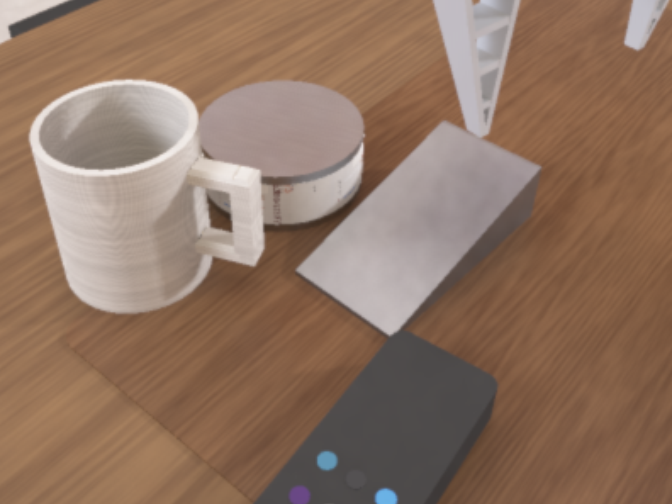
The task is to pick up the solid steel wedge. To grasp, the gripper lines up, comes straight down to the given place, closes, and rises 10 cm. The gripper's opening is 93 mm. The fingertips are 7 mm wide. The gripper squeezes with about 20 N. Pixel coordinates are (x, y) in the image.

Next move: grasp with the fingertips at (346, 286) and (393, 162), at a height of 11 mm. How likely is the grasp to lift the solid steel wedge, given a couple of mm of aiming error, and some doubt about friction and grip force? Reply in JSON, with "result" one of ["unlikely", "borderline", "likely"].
{"result": "unlikely"}
